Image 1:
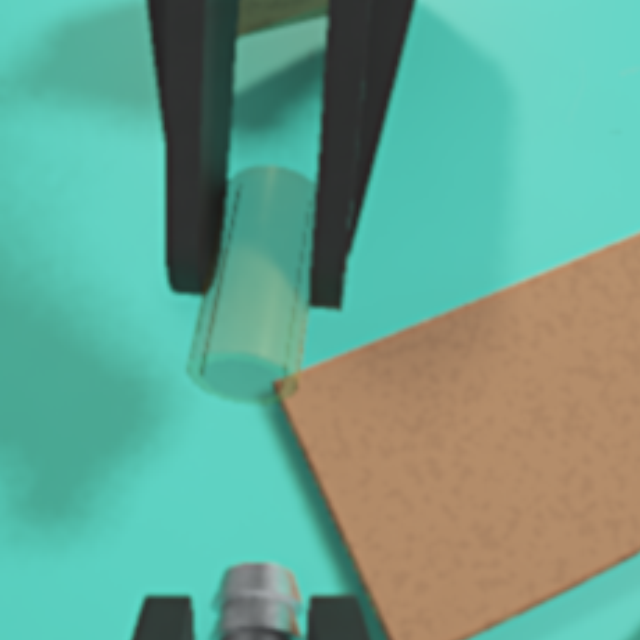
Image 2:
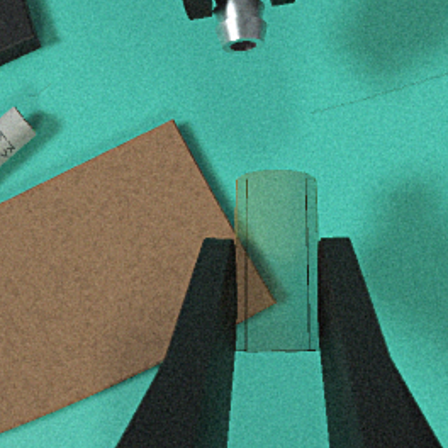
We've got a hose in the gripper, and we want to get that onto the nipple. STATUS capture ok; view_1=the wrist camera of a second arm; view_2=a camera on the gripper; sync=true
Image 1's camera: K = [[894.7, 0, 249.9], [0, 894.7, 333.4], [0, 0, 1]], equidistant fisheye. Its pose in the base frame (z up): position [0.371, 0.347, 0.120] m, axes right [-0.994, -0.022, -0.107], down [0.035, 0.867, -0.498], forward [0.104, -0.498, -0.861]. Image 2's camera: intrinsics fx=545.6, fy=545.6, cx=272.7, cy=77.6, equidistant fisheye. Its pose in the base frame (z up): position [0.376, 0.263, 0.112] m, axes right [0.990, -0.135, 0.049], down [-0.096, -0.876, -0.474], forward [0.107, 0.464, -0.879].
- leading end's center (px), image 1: (241, 380)
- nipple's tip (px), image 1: (258, 576)
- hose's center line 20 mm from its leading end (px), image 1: (263, 259)
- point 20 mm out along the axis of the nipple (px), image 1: (263, 435)
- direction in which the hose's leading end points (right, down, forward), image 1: [-0.15, 0.85, -0.50]
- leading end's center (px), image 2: (276, 181)
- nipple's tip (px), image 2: (243, 46)
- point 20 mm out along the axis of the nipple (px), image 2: (254, 142)
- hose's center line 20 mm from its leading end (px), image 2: (277, 286)
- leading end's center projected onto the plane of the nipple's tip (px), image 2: (258, 42)
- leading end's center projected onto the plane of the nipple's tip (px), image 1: (230, 572)

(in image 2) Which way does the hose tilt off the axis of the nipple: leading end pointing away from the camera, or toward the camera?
away

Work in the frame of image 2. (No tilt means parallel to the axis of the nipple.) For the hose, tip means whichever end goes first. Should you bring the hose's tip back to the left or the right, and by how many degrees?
The left, 6.6°

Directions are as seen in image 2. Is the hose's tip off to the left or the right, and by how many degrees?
The right, 6.6°

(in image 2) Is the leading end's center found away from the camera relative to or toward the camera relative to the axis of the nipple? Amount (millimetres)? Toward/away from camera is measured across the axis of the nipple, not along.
1.0 mm toward

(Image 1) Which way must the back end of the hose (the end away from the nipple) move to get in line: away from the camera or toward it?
Away from the camera

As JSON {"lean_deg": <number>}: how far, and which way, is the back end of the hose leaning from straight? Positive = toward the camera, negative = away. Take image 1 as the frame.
{"lean_deg": 9.4}
